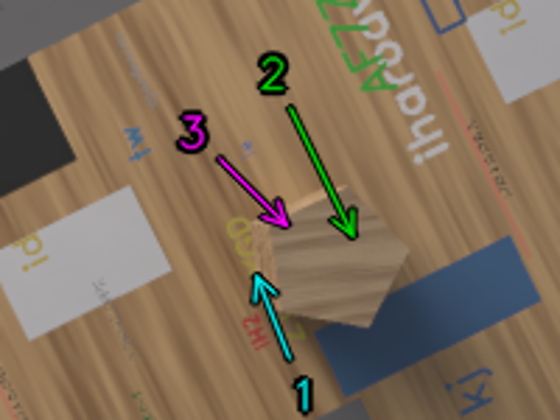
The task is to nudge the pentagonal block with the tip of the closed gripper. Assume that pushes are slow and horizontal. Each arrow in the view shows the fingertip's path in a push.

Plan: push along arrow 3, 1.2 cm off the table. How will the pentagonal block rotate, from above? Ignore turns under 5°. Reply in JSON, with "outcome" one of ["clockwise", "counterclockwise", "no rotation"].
{"outcome": "no rotation"}
